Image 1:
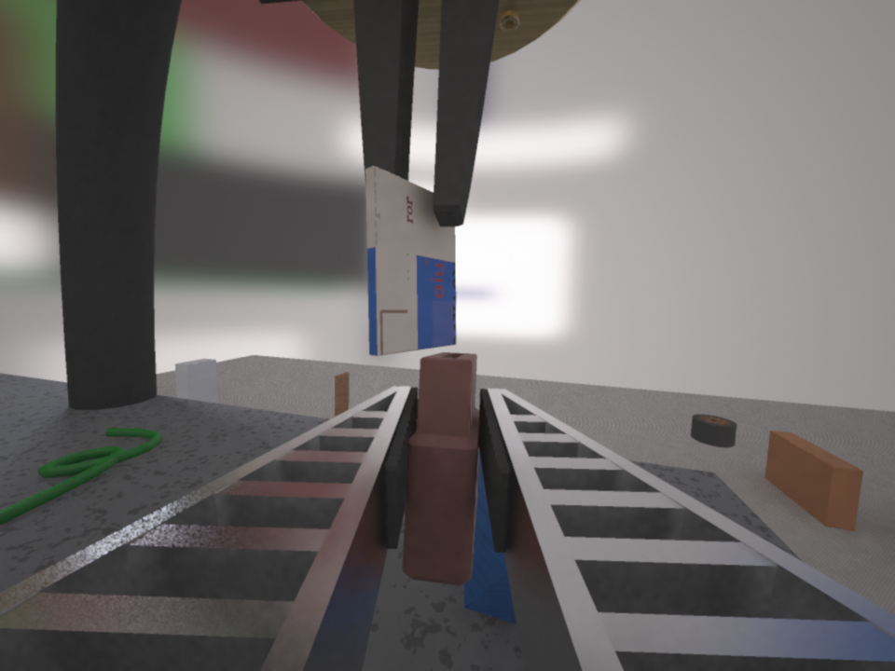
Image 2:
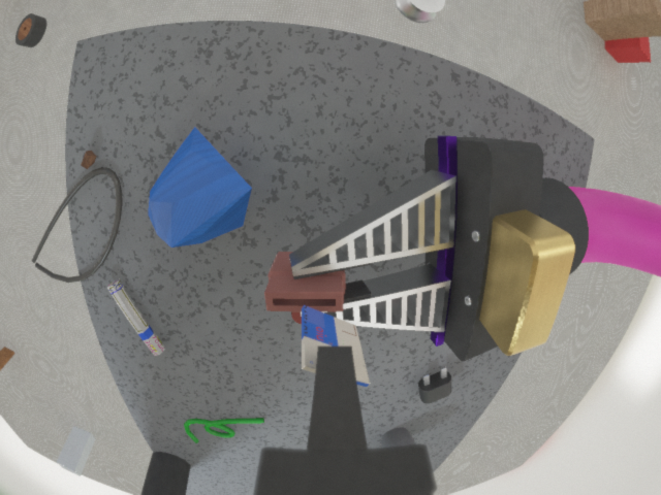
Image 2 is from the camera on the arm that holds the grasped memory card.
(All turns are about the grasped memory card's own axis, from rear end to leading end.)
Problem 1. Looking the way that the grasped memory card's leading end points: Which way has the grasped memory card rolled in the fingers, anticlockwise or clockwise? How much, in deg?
29 degrees clockwise
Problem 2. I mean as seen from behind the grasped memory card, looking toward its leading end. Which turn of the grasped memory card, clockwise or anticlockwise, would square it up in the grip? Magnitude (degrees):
29 degrees anticlockwise
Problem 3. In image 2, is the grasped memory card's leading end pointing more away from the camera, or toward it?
Away
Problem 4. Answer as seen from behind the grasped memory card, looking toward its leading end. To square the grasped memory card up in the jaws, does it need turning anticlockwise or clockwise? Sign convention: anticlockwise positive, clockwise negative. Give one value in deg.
+29
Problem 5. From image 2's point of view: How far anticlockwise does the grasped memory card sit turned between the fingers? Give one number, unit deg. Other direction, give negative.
-29
